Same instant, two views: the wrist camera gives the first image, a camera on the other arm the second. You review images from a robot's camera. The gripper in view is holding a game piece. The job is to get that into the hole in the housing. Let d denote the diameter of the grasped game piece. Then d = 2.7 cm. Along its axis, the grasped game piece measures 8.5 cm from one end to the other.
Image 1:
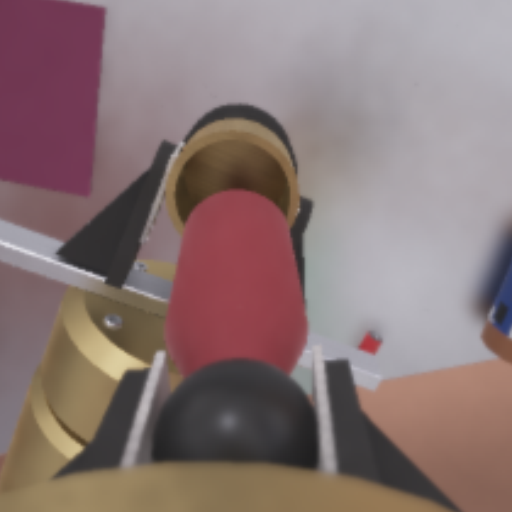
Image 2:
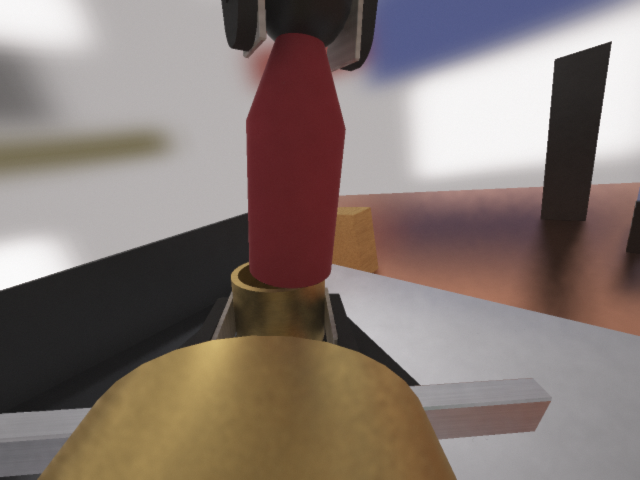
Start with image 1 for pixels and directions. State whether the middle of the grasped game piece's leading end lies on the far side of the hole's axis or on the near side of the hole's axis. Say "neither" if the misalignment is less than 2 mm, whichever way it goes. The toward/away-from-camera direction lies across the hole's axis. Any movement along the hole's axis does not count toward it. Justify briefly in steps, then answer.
Image 1: leading end at (237,239), hole at (233,197)
Image 2: leading end at (291,268), hole at (279,271)
Let g be the gap along the axis, d the offset away from image 1's camera, and s the offset to the right in image 1
s ≈ 2.2 mm
In image 1 it looks 10.4 mm out along the axis: 0.24 g + 0.97 d - 0.03 s = 10.4
In image 2 it looks 0.8 mm out along the axis: 0.93 g - 0.37 d + 0.07 s = 0.8
Solving: g = 4.5 mm, d = 9.7 mm
Answer: far side

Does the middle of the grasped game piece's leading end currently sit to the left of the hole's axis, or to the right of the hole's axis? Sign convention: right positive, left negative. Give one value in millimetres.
2.2

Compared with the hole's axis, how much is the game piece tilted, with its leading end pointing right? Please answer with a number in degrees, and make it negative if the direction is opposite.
-2

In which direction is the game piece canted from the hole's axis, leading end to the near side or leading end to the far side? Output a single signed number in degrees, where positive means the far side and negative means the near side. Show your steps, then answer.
If it were straight, the game piece would be seen about 18° from end-on
It's seen about 24° from end-on
Its rear end leans 24 - 18 = 6° to the far side, so its leading end points to the near side
Answer: -6
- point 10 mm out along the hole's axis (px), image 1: (231,207)
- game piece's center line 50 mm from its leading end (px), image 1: (237,352)
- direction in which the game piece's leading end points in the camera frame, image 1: [-0.12, -0.38, 0.92]
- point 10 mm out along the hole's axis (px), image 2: (277,245)
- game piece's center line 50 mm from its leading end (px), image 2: (297,99)
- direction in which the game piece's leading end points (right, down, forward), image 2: [-0.07, 0.94, 0.34]
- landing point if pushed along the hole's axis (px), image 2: (291,280)
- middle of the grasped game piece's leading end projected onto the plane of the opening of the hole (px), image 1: (237,234)

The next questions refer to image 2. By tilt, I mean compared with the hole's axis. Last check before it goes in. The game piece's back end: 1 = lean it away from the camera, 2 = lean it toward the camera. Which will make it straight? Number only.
1
